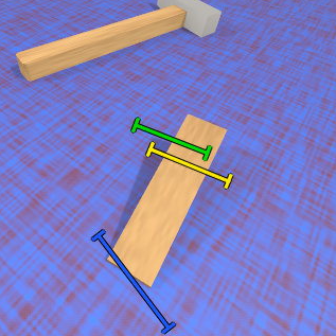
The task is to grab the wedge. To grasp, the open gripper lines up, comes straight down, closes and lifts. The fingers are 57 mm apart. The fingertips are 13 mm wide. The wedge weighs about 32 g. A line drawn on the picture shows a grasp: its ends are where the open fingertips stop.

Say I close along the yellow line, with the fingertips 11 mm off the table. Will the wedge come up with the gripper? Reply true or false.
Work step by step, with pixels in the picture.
Open fingertips: (150, 149) and (228, 181)
Way in: clear.
The fingers overlap it by 18 mm from their tips.
Width at the pads: 28 mm
Once gripped, the pads press on it head-on.
Weight: about 32 g
Center of mass: (178, 178), 15 mm horizontally from the middle of where it's gripped
The pads can hold that.
Answer: true
